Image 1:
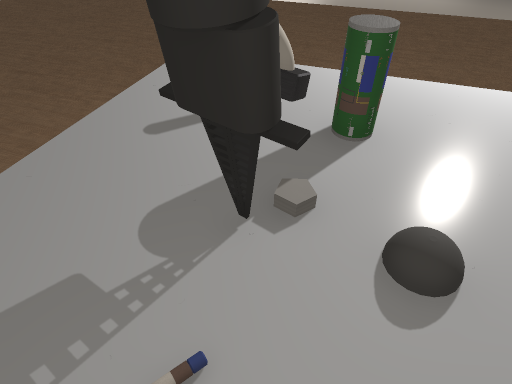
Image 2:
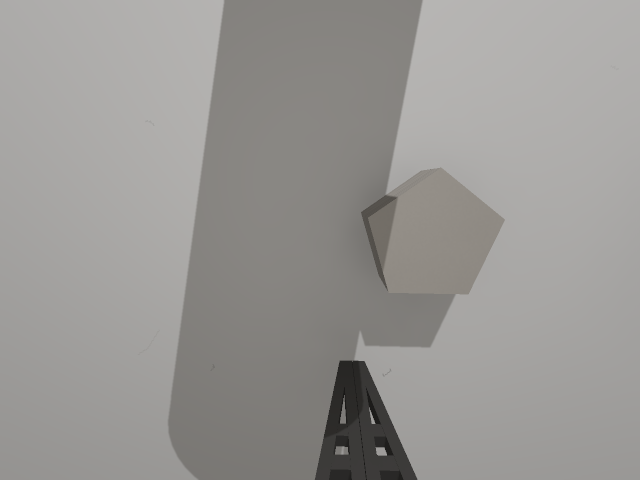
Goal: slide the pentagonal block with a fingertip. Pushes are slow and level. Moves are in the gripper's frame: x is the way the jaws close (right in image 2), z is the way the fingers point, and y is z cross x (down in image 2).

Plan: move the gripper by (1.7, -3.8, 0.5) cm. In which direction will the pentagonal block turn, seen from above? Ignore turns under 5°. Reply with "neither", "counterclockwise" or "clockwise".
neither

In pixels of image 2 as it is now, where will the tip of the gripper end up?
(403, 270)

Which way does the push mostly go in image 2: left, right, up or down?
up

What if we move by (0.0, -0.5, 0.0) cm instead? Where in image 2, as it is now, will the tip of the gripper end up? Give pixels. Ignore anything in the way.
(352, 354)

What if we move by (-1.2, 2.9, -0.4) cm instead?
(320, 427)
